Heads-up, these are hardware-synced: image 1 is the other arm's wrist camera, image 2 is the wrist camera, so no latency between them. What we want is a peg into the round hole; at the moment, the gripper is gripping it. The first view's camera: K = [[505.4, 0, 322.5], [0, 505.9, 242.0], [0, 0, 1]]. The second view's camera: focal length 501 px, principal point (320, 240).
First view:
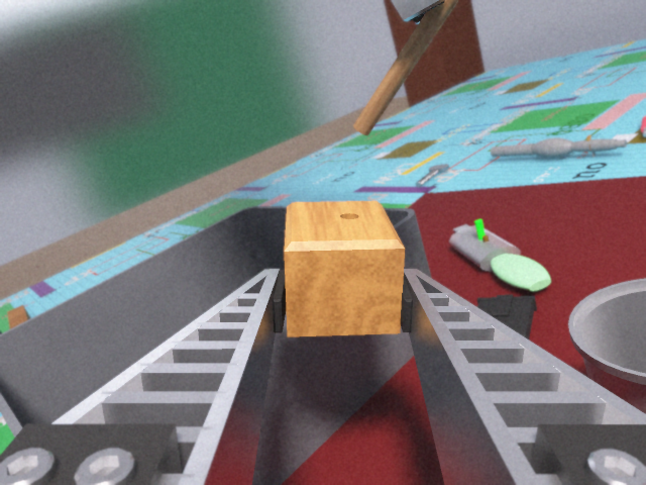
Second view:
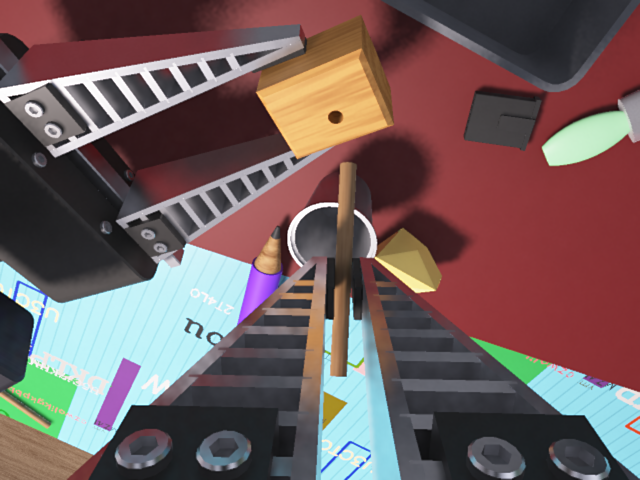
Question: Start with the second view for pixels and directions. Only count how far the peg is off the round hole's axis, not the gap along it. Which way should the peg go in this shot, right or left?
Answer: It should go left.
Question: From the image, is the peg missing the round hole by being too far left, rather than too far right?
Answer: No
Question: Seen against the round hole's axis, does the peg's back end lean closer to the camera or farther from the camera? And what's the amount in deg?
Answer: 33 degrees farther
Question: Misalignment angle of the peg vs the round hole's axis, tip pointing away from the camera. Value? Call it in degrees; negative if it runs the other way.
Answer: -33
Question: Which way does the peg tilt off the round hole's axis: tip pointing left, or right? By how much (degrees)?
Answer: 1 degree right
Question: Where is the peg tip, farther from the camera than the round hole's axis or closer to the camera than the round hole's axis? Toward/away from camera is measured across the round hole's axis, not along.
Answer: Farther
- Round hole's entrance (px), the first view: (349, 216)
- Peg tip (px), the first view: (361, 130)
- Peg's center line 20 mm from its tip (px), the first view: (408, 57)
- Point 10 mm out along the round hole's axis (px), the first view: (350, 177)
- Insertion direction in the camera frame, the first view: [0.01, 0.93, 0.36]
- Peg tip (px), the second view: (348, 164)
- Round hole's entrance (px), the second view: (335, 117)
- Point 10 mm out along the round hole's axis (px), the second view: (334, 136)
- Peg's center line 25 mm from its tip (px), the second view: (344, 254)
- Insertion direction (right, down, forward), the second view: [0.05, -0.73, 0.68]
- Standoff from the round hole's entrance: 21.1 mm
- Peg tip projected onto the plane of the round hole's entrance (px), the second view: (348, 121)
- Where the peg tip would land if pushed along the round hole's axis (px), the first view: (359, 212)
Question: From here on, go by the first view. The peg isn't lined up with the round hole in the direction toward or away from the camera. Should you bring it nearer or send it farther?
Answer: Nearer
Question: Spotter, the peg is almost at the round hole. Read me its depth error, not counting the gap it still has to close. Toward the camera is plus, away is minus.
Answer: -3.4 mm
